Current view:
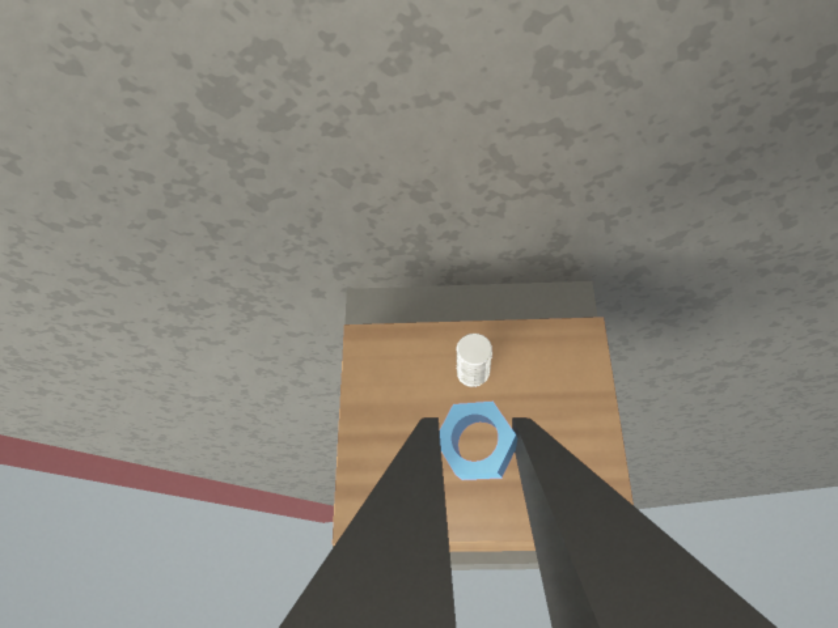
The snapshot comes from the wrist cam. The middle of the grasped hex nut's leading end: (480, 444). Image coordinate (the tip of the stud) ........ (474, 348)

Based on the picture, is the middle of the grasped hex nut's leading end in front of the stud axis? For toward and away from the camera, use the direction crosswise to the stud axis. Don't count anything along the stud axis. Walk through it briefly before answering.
Leading end at (480, 444), stud at (474, 348)
Gap along the axis ≈ 9.4 mm
Pushed straight on, it lands at (479, 457)
Its miss has a component of 107.5 px toward the viewer
Scale that way ≈ 4.48 px/mm
Offset = 107.5 / 4.48 = 24.0 mm
Final answer: yes
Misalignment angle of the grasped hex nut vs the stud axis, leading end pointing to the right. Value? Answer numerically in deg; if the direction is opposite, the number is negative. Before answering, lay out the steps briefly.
Leading end at (480, 444)
10 mm back along its center line: (471, 433)
If it were straight, that would be at (482, 428)
The difference has a component of 10.7 px to the left
At about 5.72 px/mm, that's 10.7 / 5.72 = 1.9 mm
Its back end leans asin(1.9 / 10) = 11° that way, so its leading end points to the right
Final answer: 11
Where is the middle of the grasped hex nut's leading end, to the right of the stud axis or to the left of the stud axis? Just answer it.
right
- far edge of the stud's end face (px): (475, 333)
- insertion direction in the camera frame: [0.05, 0.46, 0.89]
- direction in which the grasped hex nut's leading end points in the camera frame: [0.25, 0.37, 0.89]
